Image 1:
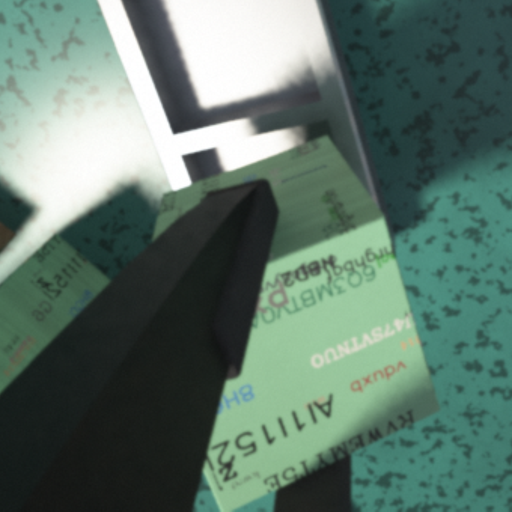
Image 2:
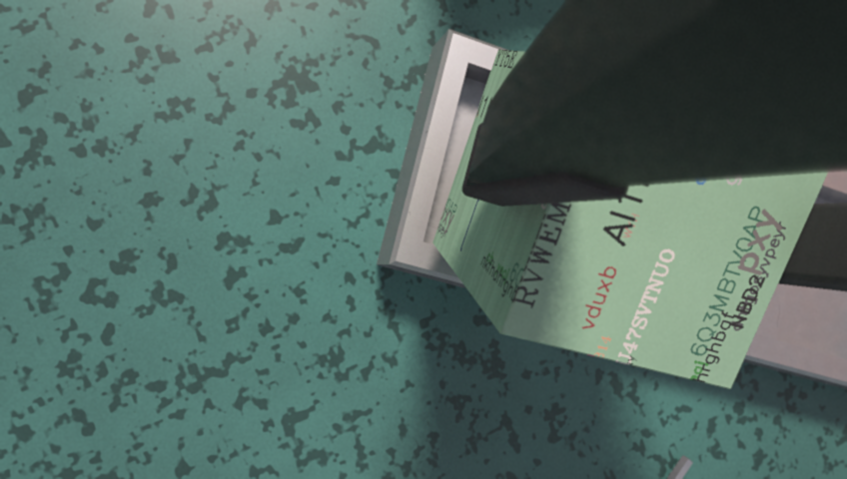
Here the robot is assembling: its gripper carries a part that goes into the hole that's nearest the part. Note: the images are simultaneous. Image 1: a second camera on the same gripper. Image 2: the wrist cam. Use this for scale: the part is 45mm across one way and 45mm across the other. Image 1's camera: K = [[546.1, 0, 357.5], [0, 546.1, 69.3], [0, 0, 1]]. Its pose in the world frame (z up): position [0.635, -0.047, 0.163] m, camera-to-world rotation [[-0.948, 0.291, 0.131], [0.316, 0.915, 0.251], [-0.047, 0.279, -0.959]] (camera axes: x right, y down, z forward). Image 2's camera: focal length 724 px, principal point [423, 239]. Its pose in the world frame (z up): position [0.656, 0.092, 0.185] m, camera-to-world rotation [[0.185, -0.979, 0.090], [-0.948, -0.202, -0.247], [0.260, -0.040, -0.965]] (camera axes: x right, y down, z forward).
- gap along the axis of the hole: 15.9 mm
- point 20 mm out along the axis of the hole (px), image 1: [261, 243]

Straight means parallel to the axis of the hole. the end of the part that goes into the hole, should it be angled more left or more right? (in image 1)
right
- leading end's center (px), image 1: [272, 236]

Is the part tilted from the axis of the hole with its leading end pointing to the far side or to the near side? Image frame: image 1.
far side
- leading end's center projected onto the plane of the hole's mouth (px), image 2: [526, 184]

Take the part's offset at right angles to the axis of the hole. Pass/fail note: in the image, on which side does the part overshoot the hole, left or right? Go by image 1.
Right
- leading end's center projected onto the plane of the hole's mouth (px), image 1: [283, 206]
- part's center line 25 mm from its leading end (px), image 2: [599, 200]
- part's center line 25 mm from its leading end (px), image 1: [284, 285]
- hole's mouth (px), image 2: [530, 177]
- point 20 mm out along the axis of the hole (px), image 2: [566, 166]
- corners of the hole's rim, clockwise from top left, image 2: [468, 62], [629, 118], [591, 288], [423, 241]
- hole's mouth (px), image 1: [275, 205]
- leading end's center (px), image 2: [553, 176]
